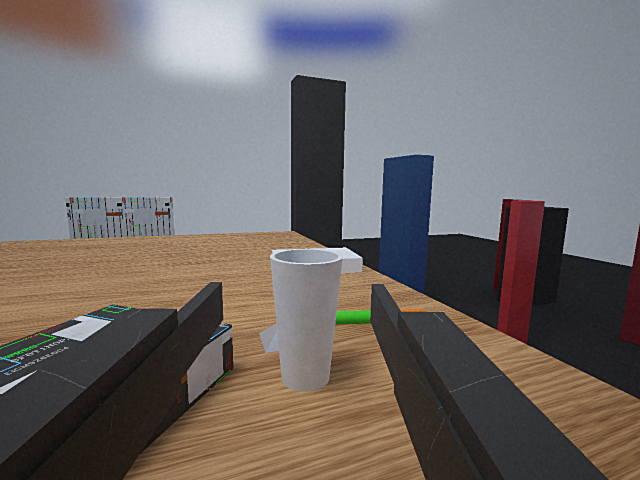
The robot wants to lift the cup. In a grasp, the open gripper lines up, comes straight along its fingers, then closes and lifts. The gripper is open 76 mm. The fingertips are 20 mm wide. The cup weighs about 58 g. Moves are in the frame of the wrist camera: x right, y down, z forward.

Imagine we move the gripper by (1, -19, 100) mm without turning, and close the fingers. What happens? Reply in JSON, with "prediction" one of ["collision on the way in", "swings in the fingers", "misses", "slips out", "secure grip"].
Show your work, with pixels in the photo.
Open fingertips: (260, 255) and (353, 256)
Their height above the table: 113 mm
Way in: clear.
The fingers overlap it by 24 mm from their tips.
Width at the pads: 57 mm
Once gripped, the pads press on it about 20° from head-on.
Weight: about 58 g
Center of mass: (306, 318)
The pads can hold that.
Answer: {"prediction": "secure grip"}

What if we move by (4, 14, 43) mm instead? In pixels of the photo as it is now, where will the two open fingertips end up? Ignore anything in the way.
(248, 309) and (366, 311)

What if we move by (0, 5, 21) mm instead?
(234, 302) and (364, 304)

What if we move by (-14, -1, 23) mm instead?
(211, 290) and (340, 292)

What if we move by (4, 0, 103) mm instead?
(265, 277) and (356, 278)

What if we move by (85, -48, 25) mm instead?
(379, 210) and (507, 212)

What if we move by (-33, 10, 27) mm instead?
(180, 309) and (307, 310)

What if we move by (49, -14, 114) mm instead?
(319, 260) and (407, 261)

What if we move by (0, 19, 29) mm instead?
(237, 322) and (363, 323)
